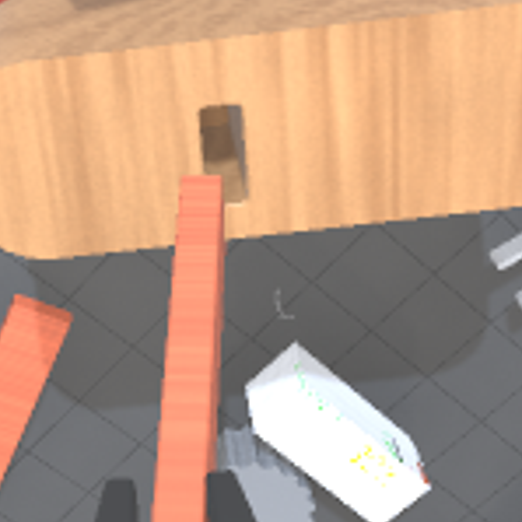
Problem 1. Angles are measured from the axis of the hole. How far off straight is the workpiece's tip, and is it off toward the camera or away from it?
18°, toward the camera
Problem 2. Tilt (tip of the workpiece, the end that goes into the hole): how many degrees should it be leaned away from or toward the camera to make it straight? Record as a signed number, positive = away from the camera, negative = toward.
18°
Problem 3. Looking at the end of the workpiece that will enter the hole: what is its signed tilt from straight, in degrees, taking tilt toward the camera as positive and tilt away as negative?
18°
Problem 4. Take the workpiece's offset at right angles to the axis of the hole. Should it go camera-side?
Yes.
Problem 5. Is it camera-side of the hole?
No.
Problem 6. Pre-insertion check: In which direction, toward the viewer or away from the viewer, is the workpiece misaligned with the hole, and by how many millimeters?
Away from the viewer, 2.5 mm
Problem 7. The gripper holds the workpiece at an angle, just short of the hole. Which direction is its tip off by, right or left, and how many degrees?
Right, 10 degrees
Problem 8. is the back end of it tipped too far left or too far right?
left
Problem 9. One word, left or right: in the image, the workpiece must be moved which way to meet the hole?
right
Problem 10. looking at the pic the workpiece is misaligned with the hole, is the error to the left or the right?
to the left
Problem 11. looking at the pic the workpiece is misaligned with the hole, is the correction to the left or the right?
to the right
